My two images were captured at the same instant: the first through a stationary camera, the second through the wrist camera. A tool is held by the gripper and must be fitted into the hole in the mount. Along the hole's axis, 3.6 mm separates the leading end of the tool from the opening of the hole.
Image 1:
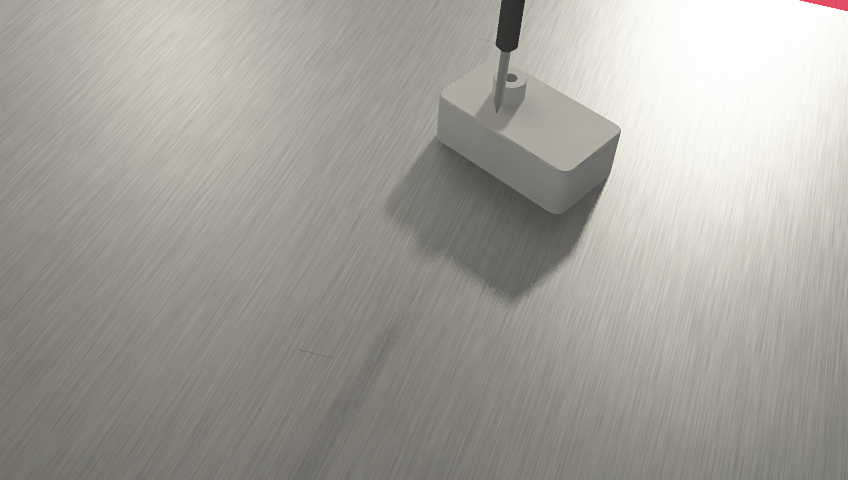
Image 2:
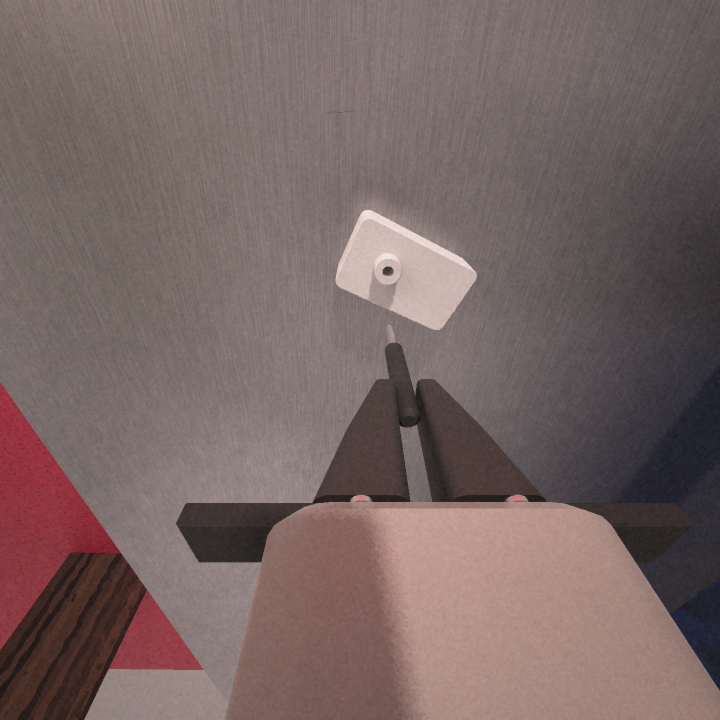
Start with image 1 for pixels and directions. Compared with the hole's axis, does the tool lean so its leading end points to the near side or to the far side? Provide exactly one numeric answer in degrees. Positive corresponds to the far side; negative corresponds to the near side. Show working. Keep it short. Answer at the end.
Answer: Leading end at (496,112)
50 mm back along its center line: (512,7)
If it were straight, that would be at (509,12)
The difference has a component of 4.8 px to the far side
At about 1.46 px/mm, that's 4.8 / 1.46 = 3.3 mm
Its back end leans asin(3.3 / 50) = 4° that way, so its leading end points to the near side
=> -4
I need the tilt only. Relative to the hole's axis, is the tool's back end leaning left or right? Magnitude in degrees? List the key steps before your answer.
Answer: Leading end at (496,112)
50 mm back along its center line: (512,7)
If it were straight, that would be at (509,12)
The difference has a component of 2.2 px right
At about 2.59 px/mm, that's 2.2 / 2.59 = 0.8 mm
Its back end leans asin(0.8 / 50) = 1° that way, so its leading end points left
=> right, 1°
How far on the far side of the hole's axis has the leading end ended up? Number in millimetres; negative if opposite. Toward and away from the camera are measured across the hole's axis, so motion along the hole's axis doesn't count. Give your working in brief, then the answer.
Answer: Image 1: leading end at (496,112), hole at (510,77)
Image 2: leading end at (388,324), hole at (388,272)
Let g be the gap along the axis, d the offset away from image 1's camera, and s the offset to the right in image 1
s ≈ -4.0 mm
In image 1 it looks -15.3 mm out along the axis: 0.8 g + 0.6 d = -15.3
In image 2 it looks 29.1 mm out along the axis: 0.32 g - 0.94 d + 0.1 s = 29.1
Solving: g = 3.5 mm, d = -30.2 mm
=> -30.2
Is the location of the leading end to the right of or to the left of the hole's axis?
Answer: left
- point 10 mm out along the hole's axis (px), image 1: (512,59)
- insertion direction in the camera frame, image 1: [-0.04, 0.68, 0.73]
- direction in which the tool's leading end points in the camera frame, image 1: [-0.07, 0.72, 0.69]
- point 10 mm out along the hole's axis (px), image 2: (389,278)
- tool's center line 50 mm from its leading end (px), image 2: (397,367)
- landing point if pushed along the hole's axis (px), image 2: (387,321)
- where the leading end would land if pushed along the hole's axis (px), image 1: (495,119)
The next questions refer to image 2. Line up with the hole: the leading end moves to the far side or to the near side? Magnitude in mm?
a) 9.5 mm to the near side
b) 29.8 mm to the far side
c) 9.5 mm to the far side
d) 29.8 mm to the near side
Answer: d
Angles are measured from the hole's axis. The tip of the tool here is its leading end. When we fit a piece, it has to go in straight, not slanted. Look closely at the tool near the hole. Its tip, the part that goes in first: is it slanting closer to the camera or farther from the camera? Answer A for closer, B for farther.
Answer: B
